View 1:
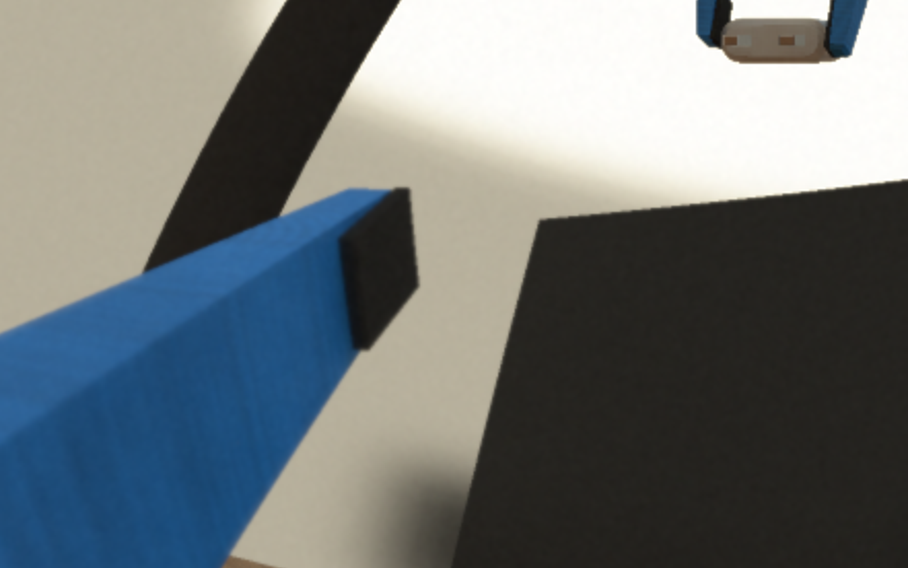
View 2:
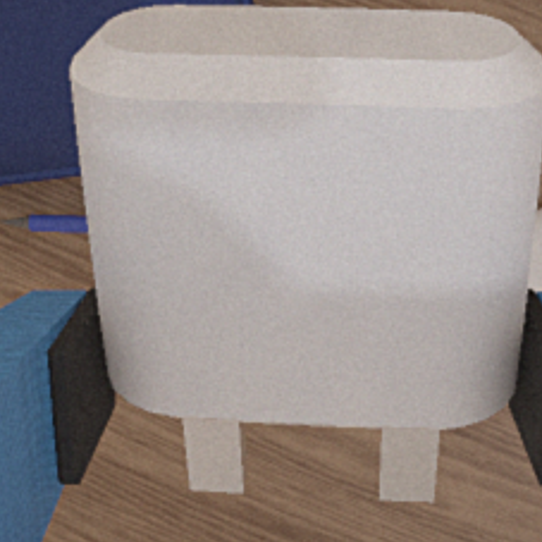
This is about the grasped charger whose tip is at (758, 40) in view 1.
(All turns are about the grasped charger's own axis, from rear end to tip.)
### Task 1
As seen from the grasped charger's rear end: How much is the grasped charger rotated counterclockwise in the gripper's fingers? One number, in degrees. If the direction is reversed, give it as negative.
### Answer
-4

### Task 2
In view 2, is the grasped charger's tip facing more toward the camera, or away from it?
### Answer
Away

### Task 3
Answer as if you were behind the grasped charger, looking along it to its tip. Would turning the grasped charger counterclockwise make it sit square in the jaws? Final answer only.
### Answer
Yes

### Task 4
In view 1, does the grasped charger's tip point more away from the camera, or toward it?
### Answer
Toward

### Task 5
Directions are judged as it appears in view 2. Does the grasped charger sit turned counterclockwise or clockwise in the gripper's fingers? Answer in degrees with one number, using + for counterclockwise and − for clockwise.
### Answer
-4
